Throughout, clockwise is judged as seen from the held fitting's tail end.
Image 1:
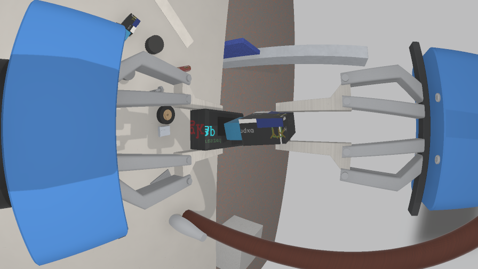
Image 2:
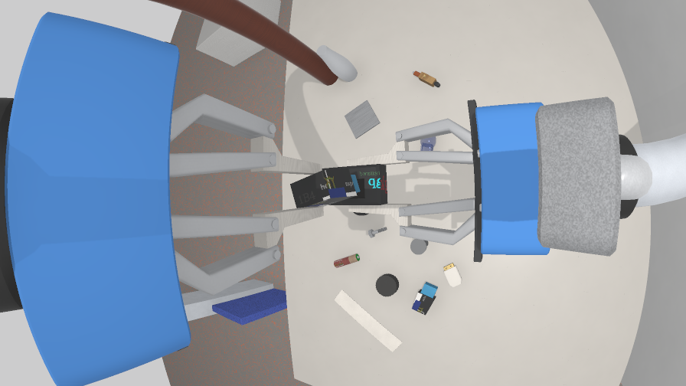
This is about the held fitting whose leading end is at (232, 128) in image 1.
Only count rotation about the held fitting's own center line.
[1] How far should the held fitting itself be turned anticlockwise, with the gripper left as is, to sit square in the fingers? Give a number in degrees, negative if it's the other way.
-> -15
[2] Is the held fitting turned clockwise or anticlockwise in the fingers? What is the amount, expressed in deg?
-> anticlockwise, 15°
